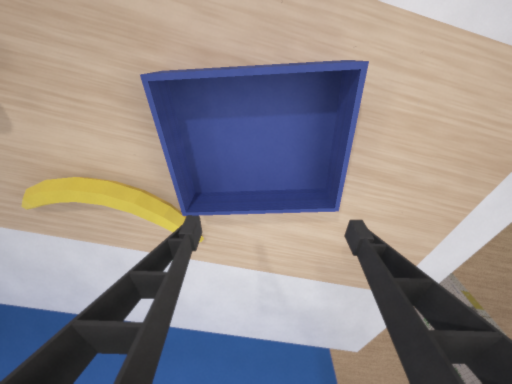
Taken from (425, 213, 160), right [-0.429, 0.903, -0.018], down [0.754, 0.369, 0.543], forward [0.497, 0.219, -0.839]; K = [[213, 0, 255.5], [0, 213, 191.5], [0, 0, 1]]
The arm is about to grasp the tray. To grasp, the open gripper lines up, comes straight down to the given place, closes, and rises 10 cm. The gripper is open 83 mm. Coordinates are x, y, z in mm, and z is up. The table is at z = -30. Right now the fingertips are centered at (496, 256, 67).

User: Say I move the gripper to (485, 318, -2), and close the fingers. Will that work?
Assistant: Yes.
